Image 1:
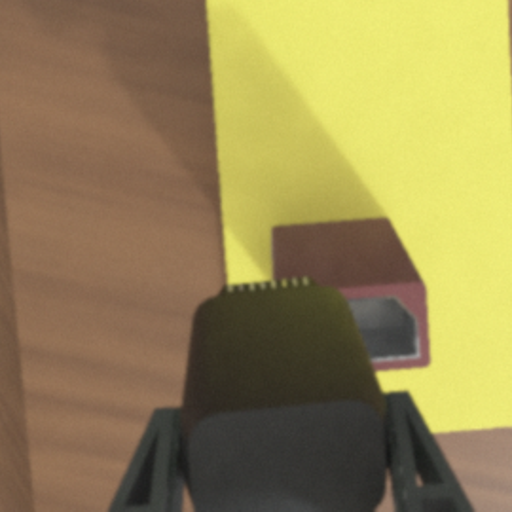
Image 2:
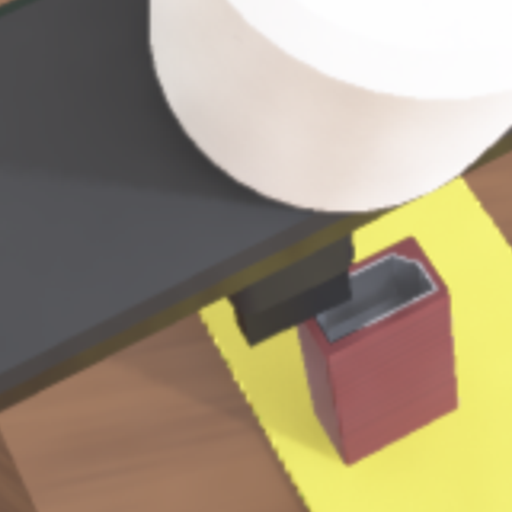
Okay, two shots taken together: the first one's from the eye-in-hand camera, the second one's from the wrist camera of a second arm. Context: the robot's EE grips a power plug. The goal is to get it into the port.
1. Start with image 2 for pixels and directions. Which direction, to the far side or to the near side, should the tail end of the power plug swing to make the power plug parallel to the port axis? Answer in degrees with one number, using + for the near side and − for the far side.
+1

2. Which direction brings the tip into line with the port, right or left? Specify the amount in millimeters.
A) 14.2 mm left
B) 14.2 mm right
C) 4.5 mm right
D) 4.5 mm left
B

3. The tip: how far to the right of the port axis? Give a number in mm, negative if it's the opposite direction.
-14.2

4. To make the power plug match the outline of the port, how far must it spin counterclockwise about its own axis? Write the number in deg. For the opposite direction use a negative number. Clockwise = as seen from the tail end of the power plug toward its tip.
0
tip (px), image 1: (269, 308)
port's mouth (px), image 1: (352, 331)
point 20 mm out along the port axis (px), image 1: (366, 383)
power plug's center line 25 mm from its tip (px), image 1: (276, 369)
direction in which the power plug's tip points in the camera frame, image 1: [-0.08, -0.06, 1.00]
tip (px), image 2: (289, 304)
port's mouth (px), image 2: (370, 294)
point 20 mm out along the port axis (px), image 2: (361, 232)
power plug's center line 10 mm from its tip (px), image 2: (285, 273)
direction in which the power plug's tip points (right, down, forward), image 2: [0.03, 0.65, 0.76]
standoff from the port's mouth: 0.5 mm
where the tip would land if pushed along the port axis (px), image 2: (290, 306)
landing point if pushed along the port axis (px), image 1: (269, 306)

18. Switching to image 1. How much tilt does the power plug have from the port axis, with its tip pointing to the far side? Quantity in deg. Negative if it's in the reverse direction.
+1
